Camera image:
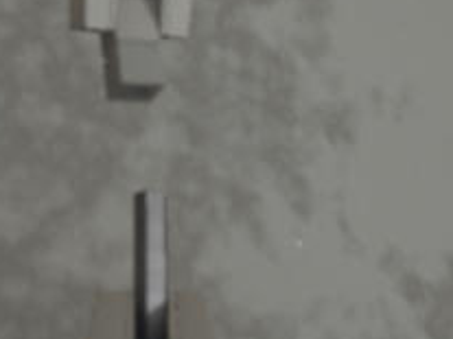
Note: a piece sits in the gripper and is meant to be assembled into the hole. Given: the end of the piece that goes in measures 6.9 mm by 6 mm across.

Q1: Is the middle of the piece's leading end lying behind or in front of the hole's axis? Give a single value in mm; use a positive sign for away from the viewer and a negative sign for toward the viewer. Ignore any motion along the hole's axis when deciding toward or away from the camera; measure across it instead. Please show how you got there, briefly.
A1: Tip at x=150, y=194, hole at x=136, y=92
Gap along the axis ≈ 28.1 mm
Pushed straight in, it lands at x=133, y=66
Its miss has a component of 26.1 px toward the viewer
Scale that way ≈ 1.87 px/mm
Offset = 26.1 / 1.87 = 14.0 mm
Final answer: -14.0
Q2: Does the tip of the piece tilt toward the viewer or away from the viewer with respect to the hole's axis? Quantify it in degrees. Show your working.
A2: If it were straight, the piece would be seen about 73° from end-on
It's seen about 70° from end-on
Its back end leans 73 - 70 = 3° toward the viewer, so its tip points away from the viewer
Final answer: Away, 3°
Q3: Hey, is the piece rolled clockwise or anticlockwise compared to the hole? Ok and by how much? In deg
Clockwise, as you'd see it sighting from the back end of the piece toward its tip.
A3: Unclear from this view: somewhere between 18° clockwise and 12° anticlockwise. I'd look again from closer, or from another side.
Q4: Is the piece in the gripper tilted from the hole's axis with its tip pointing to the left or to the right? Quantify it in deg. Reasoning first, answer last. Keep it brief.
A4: Tip at x=150, y=194
20 mm back along its center line: x=151, y=296
If it were straight, that would be at x=163, y=296
The difference has a component of 12.4 px to the left
At about 5.32 px/mm, that's 12.4 / 5.32 = 2.3 mm
Its back end leans asin(2.3 / 20) = 7° that way, so its tip points to the right
Final answer: Right, 7°
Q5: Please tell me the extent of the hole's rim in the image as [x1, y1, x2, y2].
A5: [122, 86, 151, 98]
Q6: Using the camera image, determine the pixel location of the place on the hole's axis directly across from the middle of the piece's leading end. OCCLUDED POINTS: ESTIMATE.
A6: x=152, y=213
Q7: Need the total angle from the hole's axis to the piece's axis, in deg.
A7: 7°
